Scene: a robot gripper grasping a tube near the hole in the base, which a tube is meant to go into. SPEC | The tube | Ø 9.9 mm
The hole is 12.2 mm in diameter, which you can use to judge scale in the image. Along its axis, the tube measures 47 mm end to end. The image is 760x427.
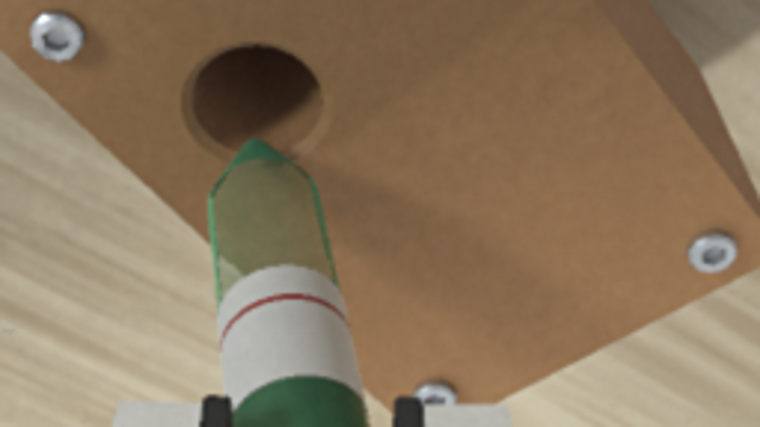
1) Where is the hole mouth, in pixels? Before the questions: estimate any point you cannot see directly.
[256, 106]

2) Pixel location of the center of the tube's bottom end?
[255, 149]

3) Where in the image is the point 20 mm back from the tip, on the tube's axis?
[276, 286]

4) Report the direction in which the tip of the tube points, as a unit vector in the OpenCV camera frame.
[-0.13, -0.52, 0.85]

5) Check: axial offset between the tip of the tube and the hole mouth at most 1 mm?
yes

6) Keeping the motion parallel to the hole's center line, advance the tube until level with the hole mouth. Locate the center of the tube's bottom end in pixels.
[255, 147]

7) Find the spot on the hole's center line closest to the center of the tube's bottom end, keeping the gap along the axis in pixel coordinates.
[256, 108]

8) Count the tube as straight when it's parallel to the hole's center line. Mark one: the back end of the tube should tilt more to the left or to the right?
left

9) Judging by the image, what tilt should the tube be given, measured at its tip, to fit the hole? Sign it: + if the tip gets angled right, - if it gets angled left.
7°

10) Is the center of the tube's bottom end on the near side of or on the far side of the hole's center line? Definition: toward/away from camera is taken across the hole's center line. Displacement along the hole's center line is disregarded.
far side

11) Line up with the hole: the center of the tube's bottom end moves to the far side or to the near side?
near side

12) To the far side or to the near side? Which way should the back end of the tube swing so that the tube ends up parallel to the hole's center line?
far side
